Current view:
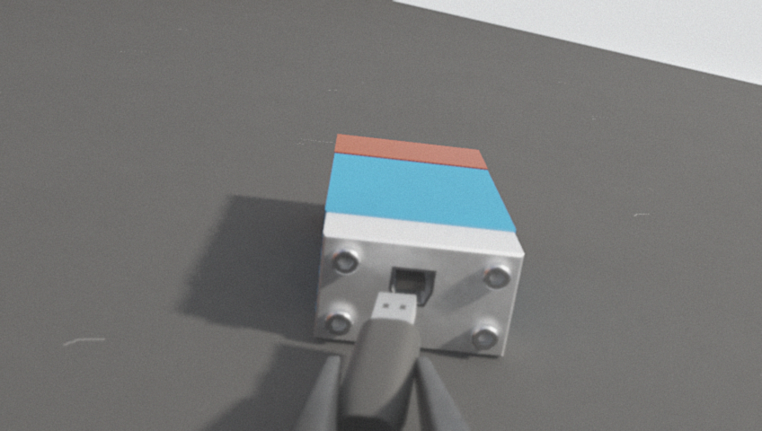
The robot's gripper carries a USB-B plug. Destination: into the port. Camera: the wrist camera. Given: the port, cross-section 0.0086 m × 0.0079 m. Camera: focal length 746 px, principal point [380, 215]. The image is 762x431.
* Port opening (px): [411, 287]
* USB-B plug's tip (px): [397, 307]
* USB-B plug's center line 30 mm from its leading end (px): [376, 391]
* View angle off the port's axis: 26°
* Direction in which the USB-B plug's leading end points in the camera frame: [0.15, -0.39, 0.91]
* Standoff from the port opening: 6.6 mm
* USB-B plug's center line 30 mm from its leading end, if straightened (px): [402, 386]
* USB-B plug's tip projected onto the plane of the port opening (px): [396, 294]
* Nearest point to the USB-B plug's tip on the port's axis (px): [412, 300]
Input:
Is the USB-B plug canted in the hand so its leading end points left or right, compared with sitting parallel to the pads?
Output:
Right
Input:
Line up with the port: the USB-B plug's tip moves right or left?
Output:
Right
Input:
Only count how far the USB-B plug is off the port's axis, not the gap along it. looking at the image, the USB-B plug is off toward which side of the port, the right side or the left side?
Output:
the left side
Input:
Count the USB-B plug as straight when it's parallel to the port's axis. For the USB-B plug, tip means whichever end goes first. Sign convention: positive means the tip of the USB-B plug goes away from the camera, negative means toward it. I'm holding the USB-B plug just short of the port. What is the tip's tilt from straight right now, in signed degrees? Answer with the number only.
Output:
-2
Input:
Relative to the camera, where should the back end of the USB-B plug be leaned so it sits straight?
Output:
Toward the camera
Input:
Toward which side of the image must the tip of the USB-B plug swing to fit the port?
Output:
Left
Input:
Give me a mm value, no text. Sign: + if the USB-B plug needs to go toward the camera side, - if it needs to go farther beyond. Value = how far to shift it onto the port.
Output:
1.4
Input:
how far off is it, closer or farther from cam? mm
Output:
farther, 1.4 mm
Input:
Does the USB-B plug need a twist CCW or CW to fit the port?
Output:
It needs a 6° twist CW.
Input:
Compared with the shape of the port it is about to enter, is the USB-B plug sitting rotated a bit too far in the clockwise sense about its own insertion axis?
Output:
No
